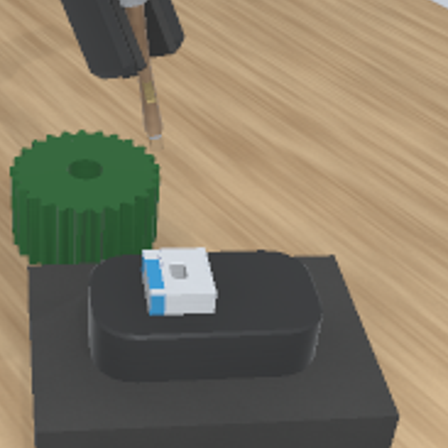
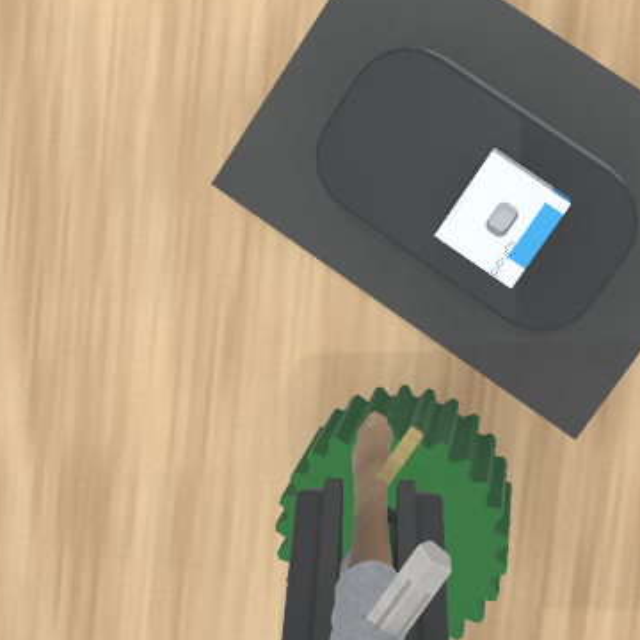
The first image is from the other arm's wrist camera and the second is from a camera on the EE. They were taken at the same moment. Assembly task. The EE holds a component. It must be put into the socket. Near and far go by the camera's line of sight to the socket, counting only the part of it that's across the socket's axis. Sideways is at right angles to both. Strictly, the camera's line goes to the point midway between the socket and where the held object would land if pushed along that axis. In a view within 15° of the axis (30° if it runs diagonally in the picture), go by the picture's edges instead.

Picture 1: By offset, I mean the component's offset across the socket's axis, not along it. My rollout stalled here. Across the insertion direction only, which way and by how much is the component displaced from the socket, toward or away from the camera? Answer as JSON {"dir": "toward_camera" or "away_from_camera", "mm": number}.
{"dir": "away_from_camera", "mm": 30.7}
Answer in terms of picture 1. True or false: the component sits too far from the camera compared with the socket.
True
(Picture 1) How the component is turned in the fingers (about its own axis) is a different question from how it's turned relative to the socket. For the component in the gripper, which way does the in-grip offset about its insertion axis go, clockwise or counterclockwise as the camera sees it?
clockwise
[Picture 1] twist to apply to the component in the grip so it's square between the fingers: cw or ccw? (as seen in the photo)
ccw
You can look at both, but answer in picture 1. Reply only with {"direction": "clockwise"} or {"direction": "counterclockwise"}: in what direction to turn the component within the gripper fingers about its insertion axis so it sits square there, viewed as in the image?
{"direction": "counterclockwise"}
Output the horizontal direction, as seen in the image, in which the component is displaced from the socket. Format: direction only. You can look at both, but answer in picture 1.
left
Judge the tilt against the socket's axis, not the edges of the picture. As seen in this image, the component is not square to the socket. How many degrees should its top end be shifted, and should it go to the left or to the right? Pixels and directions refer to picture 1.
11 degrees, to the right
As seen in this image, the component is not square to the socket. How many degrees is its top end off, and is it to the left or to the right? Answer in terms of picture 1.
11 degrees, to the left
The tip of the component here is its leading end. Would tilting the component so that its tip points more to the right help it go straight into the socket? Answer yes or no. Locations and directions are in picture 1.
no
